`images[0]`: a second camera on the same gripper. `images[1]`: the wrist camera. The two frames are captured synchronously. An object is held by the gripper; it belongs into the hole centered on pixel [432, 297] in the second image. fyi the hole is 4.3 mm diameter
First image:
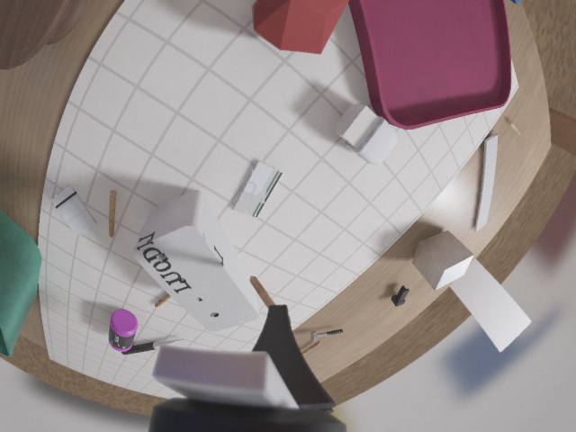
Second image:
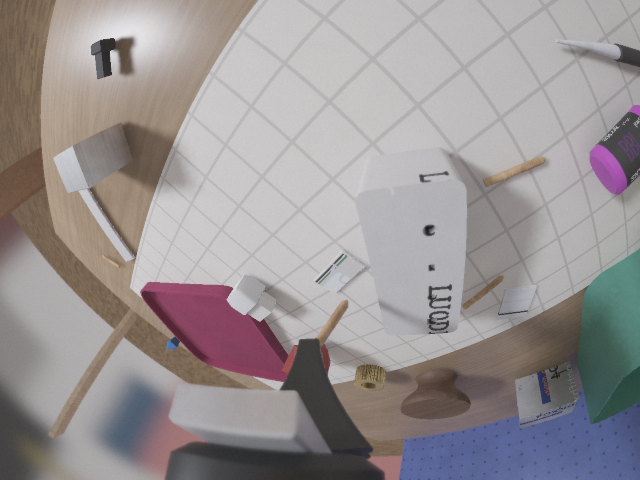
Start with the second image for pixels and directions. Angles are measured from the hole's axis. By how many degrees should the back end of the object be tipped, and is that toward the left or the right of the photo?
18°, toward the right.
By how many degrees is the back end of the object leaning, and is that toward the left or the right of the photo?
18°, toward the left.
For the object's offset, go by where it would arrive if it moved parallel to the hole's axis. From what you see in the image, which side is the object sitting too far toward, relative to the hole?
The left
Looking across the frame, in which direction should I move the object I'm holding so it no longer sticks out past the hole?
To the right.
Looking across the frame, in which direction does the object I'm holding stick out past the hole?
To the left.
